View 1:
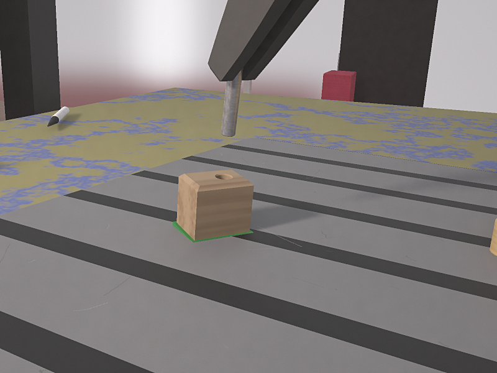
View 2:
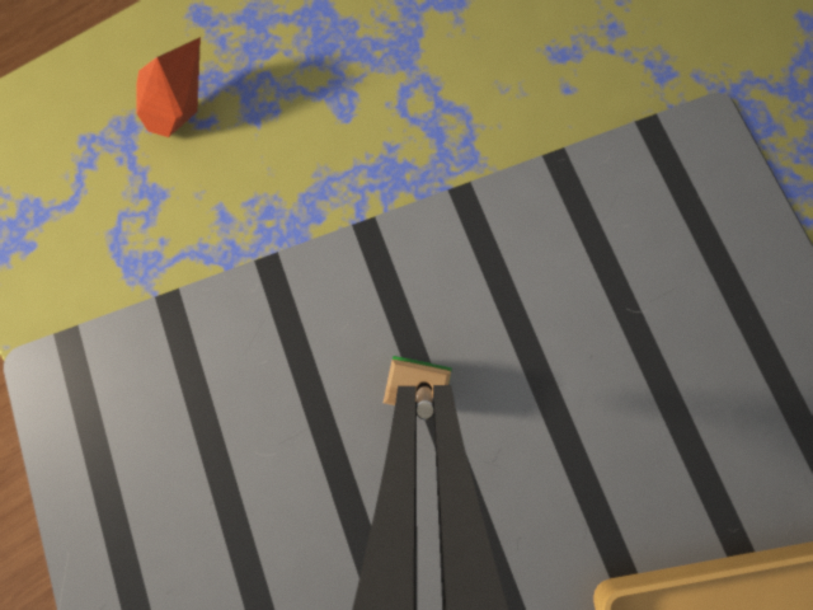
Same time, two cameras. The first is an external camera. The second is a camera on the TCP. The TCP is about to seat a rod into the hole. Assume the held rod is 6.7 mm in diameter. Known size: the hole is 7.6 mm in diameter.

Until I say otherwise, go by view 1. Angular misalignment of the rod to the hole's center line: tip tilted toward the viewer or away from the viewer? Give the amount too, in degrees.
2° away

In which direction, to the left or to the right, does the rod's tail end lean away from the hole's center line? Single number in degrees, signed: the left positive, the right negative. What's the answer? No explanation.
-2

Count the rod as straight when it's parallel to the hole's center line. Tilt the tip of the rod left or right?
Right

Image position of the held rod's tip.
[227, 134]

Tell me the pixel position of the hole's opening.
[223, 176]

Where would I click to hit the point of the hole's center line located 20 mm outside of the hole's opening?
[226, 135]

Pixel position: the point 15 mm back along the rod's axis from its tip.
[231, 103]

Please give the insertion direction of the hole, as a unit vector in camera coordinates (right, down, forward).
[-0.09, 0.94, 0.34]

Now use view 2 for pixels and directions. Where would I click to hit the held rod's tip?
[424, 394]

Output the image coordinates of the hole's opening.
[424, 389]

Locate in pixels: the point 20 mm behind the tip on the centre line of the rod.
[424, 400]

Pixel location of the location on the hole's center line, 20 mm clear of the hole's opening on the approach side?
[424, 392]

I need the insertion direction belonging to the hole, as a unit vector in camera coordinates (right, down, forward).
[0.04, 0.11, 0.99]

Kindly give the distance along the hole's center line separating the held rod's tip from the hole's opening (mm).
21

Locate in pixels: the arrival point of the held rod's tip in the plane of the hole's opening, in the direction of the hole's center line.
[424, 391]

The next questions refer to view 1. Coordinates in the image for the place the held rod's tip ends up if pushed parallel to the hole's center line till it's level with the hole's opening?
[224, 176]

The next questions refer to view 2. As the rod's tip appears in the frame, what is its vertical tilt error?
Tip tilted up

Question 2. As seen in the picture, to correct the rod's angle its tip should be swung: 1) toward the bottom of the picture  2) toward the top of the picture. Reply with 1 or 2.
1
